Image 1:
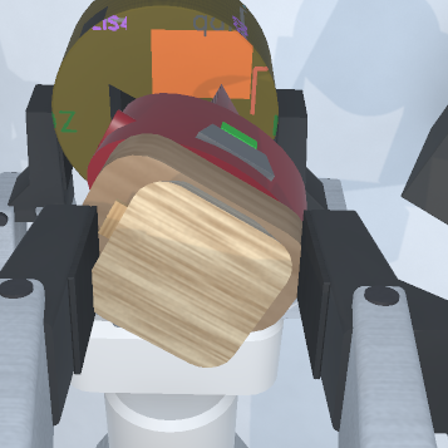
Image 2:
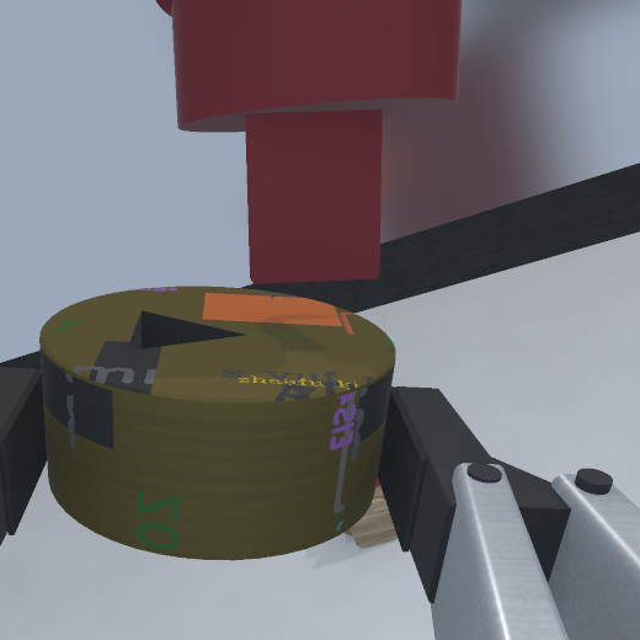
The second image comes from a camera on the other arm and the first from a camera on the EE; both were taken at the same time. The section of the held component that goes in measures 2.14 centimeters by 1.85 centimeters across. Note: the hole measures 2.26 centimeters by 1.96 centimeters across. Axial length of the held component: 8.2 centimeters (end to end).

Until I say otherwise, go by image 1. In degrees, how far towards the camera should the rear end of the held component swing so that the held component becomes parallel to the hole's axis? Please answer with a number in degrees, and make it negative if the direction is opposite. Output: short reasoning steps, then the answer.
Tip at [221, 130]
50 mm back along its center line: [203, 204]
If it were straight, that would be at [224, 244]
The difference has a component of 35.3 px towards the camera
At about 4.03 px/mm, that's 35.3 / 4.03 = 8.8 mm
Its rear end leans asin(8.8 / 50) = 10° that way, so its tip points away from the camera
Answer: -10

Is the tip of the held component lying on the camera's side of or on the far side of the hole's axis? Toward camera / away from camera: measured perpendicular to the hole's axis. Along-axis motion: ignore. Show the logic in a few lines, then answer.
Image 1: tip at [221, 130], hole at [135, 123]
Image 2: tip at [309, 279], hole at [172, 331]
Let g be the gap along the axis, d the offset away from image 1's camera, and s the offset to the right in image 1
s ≈ 23.0 mm
In image 1 it looks -2.2 mm out along the axis: 0.47 g + 0.88 d - 0.1 s = -2.2
In image 2 it looks 9.6 mm out along the axis: 0.95 g - 0.31 d - 0.04 s = 9.6
Solving: g = 9.5 mm, d = -4.9 mm
Answer: Camera's side

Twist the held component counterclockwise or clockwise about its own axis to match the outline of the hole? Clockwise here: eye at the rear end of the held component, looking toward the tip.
Counterclockwise

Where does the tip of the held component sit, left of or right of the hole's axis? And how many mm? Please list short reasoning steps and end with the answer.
Tip at [221, 130], hole at [135, 123]
Gap along the axis ≈ 9.5 mm
Pushed straight in, it lands at [221, 113]
Its miss has a component of 85.2 px right
Scale that way ≈ 3.71 px/mm
Offset = 85.2 / 3.71 = 23.0 mm
Answer: Right, 23.0 mm
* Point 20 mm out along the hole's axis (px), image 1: [128, 160]
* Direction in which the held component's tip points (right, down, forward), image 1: [0.10, -0.46, 0.88]
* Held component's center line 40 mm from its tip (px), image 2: [307, 19]
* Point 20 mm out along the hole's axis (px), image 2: [174, 211]
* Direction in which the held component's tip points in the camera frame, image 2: [0.04, 0.96, 0.27]
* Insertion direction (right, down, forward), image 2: [-0.05, 0.89, 0.44]
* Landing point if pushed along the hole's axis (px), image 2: [304, 331]

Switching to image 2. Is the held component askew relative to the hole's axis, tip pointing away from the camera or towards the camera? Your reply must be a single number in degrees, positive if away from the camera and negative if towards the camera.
-10

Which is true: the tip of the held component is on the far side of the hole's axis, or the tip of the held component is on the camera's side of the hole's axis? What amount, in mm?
Far side, 4.0 mm

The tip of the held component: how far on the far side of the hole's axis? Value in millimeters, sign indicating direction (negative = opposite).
4.0

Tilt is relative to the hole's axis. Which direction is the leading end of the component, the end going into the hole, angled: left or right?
right

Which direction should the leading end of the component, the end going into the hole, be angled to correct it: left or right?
left

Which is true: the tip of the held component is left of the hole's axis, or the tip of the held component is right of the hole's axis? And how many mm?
Right, 23.1 mm
